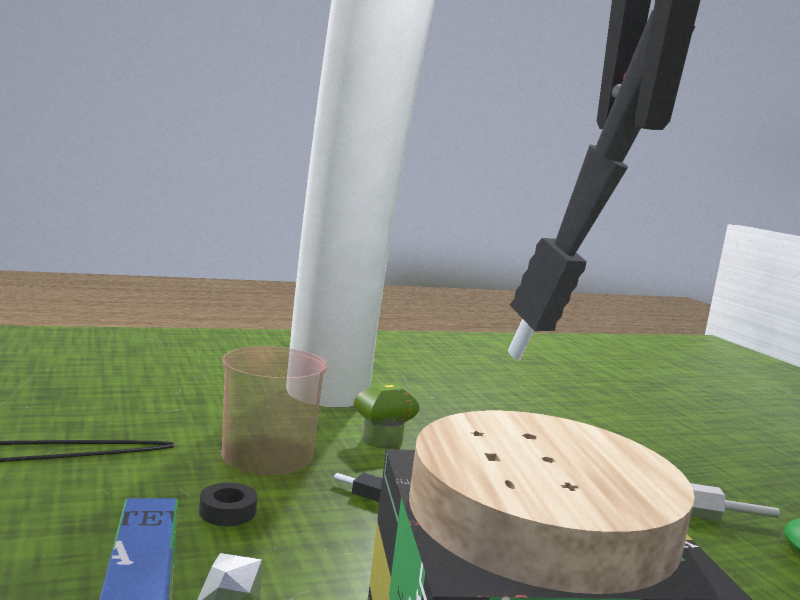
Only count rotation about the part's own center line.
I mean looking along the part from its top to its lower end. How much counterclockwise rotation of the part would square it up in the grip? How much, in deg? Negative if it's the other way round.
-24
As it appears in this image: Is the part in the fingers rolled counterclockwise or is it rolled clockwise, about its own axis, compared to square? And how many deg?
Counterclockwise, 24 degrees
